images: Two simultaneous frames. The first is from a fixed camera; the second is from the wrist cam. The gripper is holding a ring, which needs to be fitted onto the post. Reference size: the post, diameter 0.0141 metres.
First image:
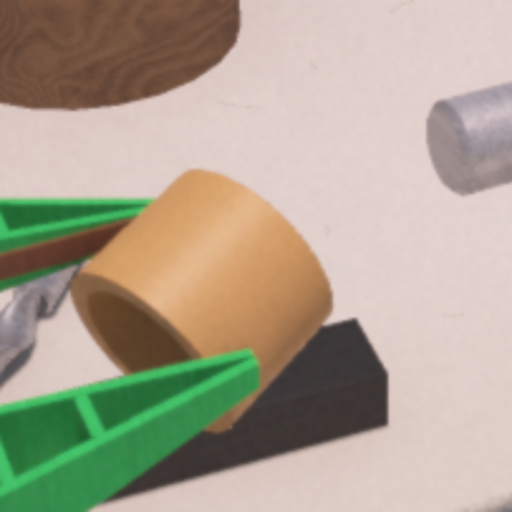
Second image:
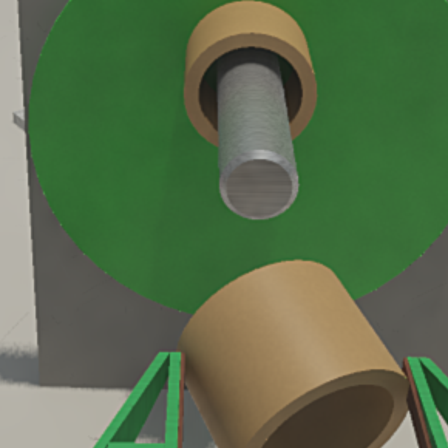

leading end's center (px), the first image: [254, 246]
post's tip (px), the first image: [444, 150]
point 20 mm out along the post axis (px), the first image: [313, 185]
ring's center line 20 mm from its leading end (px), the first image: [154, 349]
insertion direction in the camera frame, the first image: [0.89, -0.22, 0.40]
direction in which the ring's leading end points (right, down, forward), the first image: [0.59, -0.60, 0.54]
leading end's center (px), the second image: [258, 325]
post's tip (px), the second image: [259, 188]
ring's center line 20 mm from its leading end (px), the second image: [322, 432]
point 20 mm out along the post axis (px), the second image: [265, 249]
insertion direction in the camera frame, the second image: [0.03, -0.39, 0.92]
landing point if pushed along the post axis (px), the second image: [251, 228]
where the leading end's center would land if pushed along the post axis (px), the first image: [440, 194]
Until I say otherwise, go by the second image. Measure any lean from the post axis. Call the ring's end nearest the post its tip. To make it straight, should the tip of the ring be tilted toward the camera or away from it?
The tip should be tilted 19.2° away from the camera.
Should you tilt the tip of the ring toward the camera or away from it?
away
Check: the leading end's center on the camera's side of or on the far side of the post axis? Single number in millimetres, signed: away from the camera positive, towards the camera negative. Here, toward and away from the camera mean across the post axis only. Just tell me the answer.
8.1
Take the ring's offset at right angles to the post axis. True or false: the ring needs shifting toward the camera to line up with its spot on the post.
True
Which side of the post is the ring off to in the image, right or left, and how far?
Left, 2.0 mm
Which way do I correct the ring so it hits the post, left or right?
right
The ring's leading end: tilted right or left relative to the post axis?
left
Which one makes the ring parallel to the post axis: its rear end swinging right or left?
left
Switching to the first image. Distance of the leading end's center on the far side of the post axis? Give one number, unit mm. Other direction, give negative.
5.9
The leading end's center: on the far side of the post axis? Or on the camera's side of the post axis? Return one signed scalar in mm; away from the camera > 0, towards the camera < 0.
5.9
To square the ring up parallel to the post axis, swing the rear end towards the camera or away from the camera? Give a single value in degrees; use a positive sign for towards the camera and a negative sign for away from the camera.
-11.1
